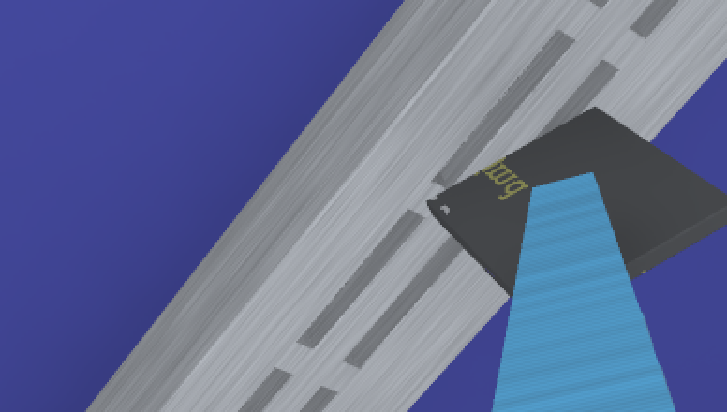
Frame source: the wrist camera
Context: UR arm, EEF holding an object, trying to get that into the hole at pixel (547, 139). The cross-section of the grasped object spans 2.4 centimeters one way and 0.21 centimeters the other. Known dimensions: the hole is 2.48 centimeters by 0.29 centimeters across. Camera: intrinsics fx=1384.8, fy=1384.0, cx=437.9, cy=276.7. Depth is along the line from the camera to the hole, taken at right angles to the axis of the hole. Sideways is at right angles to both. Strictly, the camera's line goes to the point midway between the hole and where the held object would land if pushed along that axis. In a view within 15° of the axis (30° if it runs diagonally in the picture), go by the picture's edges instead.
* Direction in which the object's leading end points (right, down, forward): [-0.36, -0.41, 0.84]
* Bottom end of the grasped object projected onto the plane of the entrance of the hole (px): [497, 130]
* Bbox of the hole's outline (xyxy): [477, 60, 619, 214]

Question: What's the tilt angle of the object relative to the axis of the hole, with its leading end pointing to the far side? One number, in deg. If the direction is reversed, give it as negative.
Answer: 8

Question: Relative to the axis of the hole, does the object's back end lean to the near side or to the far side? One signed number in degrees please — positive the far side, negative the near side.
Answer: -8
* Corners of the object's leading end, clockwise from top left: [425, 200], [594, 105], [599, 119], [431, 214]
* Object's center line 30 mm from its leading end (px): [632, 258]

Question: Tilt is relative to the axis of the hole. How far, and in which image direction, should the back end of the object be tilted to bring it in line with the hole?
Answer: 11° to the left

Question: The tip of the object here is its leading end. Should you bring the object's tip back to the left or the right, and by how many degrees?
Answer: The right, 11°
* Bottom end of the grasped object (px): [513, 159]
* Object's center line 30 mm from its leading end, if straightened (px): [600, 316]

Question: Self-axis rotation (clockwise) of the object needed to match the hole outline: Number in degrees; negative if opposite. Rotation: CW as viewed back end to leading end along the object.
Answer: -32

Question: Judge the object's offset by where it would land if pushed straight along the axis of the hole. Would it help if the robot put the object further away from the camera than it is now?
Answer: Yes
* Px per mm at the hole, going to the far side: 6.1
